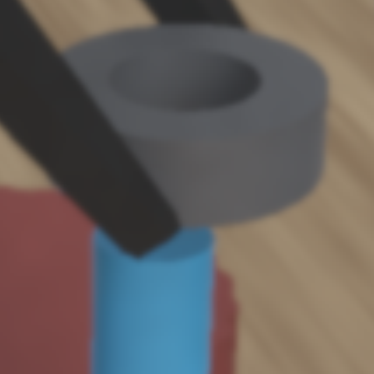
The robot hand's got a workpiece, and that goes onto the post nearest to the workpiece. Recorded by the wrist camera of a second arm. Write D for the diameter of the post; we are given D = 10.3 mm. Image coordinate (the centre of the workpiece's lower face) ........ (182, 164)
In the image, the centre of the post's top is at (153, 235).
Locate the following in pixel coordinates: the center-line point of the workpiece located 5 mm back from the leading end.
(183, 110)
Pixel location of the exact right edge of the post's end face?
(214, 237)
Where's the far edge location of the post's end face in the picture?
(154, 209)
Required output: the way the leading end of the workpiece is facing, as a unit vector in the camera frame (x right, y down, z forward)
[0.03, 0.88, 0.47]
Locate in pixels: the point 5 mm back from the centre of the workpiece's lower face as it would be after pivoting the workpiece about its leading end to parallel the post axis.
(184, 109)
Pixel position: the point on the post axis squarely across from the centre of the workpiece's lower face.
(155, 165)
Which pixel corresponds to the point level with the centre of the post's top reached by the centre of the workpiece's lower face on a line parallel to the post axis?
(179, 235)
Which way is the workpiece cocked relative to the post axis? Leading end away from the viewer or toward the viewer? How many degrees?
away, 2°
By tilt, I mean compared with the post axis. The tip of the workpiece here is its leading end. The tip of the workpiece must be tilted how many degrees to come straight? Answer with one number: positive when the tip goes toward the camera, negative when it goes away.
+2°
